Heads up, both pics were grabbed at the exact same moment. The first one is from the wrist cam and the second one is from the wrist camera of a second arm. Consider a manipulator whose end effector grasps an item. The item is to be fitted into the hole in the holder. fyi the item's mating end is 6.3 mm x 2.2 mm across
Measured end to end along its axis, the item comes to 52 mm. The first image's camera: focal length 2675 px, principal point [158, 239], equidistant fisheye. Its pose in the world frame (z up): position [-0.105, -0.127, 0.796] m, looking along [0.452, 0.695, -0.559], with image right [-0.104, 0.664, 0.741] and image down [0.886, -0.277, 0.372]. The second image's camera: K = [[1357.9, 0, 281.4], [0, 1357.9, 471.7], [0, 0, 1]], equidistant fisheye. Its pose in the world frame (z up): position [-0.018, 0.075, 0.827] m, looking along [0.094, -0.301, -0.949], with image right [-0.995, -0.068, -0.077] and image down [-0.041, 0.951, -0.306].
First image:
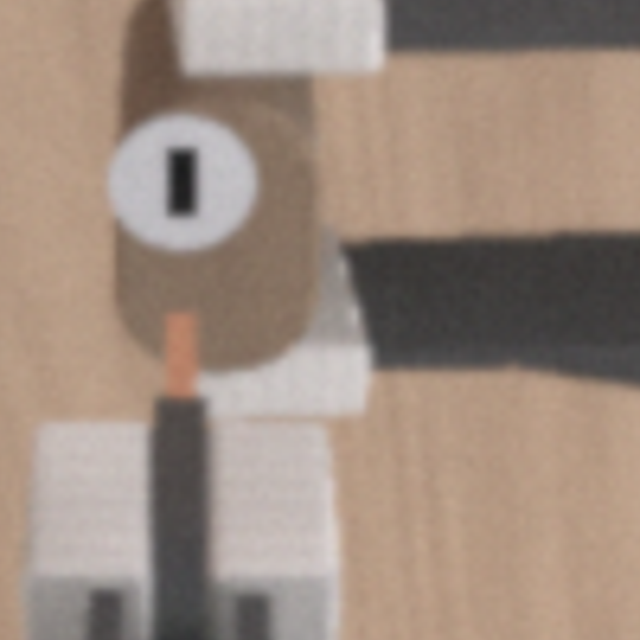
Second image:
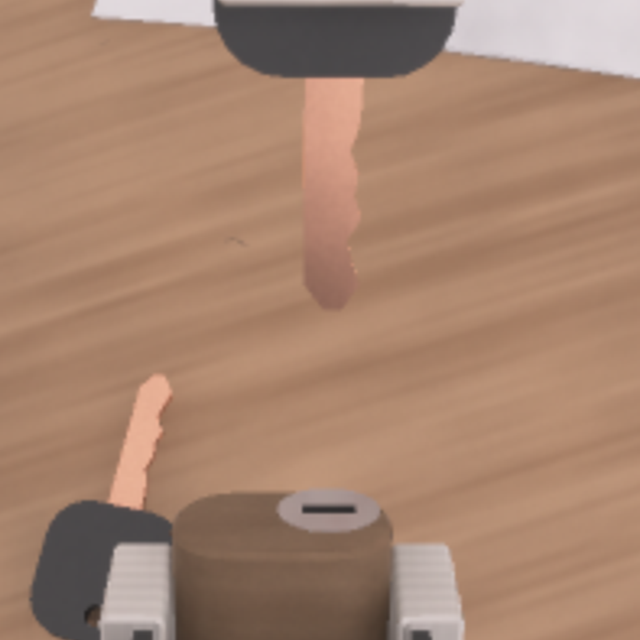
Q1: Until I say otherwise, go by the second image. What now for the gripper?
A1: It's lined up and straight, so guide it straight in.
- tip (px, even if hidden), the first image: [181, 328]
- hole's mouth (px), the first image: [182, 183]
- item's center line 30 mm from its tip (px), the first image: [180, 551]
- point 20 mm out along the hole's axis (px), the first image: [181, 296]
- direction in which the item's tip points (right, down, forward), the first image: [0.01, -0.45, 0.89]
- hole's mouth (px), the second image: [328, 509]
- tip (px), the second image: [331, 308]
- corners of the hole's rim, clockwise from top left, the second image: [301, 505], [355, 505], [356, 514], [301, 514]
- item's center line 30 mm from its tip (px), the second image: [334, 41]
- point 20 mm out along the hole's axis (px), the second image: [331, 350]
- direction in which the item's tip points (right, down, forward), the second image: [0.00, 0.92, 0.40]
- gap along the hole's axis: 25 mm
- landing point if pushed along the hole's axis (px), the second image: [328, 509]
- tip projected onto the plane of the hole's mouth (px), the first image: [182, 183]
